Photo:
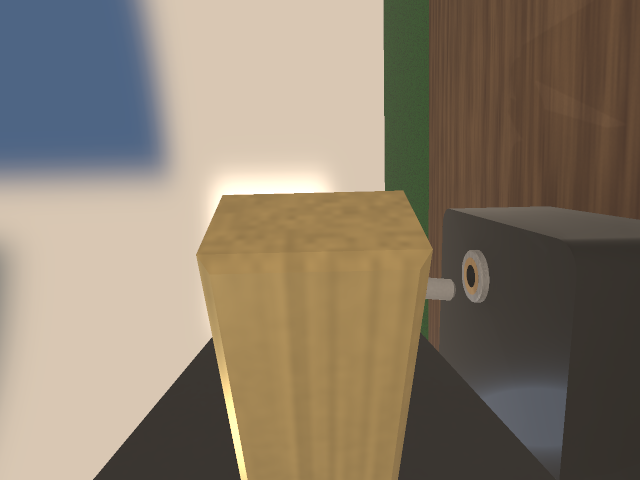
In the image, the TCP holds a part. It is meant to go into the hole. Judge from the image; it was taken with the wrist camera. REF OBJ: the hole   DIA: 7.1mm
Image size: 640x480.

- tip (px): (452, 290)
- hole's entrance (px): (470, 276)
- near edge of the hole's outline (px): (475, 275)
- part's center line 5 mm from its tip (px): (436, 288)
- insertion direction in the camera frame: [1.00, -0.02, -0.01]
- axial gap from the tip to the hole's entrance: 8 mm
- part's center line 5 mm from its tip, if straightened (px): (436, 290)
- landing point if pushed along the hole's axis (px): (479, 289)

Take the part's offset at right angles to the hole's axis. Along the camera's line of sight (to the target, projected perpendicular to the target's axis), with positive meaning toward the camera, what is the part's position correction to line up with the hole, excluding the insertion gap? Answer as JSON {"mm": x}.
{"mm": -6}

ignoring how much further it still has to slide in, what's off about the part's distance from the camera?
it's too close
